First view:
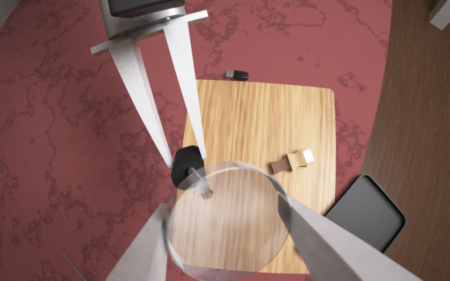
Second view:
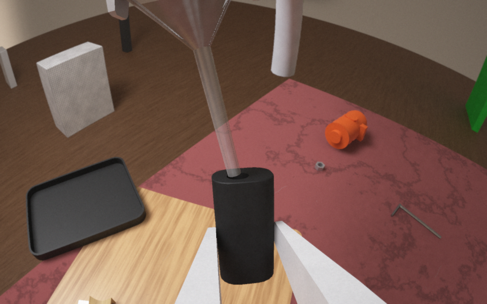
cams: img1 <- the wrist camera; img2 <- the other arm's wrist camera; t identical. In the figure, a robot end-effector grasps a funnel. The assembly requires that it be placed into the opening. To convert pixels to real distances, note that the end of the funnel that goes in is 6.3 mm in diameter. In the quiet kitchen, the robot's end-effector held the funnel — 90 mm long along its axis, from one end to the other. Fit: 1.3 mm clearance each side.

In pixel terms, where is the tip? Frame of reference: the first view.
x=191, y=170
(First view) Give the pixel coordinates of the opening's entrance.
x=190, y=173
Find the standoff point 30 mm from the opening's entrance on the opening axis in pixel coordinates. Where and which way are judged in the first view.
x=190, y=190
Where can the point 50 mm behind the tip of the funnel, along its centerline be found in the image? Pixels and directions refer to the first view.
x=208, y=195
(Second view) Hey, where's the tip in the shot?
x=234, y=174
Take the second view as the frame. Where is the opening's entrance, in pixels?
x=237, y=175
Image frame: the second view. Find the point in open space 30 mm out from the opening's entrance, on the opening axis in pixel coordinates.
x=233, y=99
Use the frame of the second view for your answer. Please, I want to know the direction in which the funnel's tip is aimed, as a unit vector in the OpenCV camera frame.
[0.24, 0.94, 0.24]
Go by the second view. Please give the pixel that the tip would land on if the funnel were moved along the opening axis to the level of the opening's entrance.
x=234, y=177
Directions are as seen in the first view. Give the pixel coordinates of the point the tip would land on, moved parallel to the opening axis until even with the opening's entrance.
x=191, y=170
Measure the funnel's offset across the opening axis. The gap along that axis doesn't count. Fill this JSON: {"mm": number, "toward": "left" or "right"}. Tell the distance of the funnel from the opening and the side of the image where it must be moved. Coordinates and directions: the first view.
{"mm": 0.7, "toward": "left"}
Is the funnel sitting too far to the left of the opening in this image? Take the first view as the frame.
No
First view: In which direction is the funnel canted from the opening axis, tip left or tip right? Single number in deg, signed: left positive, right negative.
10.3
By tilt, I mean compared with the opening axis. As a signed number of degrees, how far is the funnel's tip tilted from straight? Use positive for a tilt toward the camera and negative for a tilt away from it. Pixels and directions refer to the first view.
-4.7°
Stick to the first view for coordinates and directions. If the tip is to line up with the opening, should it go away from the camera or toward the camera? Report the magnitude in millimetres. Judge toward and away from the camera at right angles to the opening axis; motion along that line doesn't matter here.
Away, 2.5 mm
